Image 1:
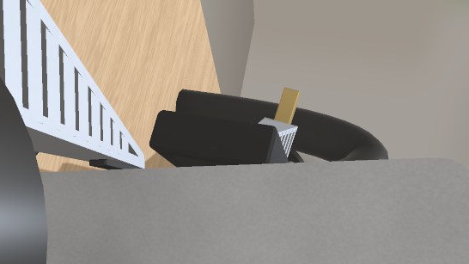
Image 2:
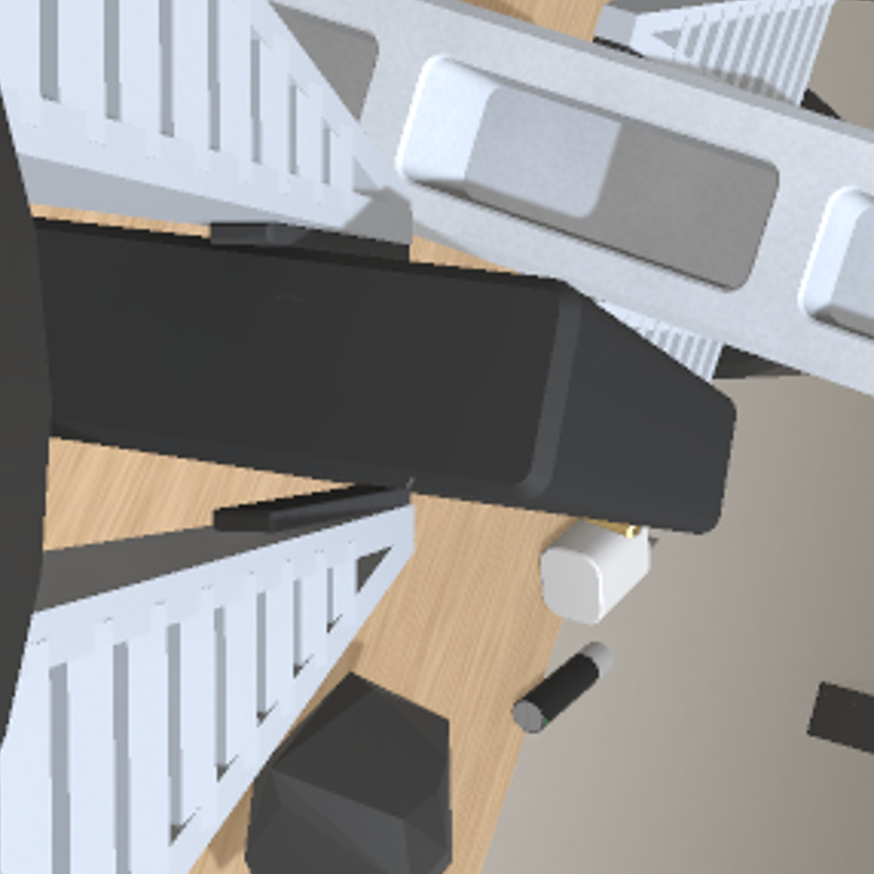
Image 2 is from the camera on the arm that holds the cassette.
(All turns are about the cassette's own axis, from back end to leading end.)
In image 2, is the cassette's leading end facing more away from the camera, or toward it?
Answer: Away
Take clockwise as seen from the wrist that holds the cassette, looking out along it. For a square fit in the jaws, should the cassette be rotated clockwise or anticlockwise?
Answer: Anticlockwise
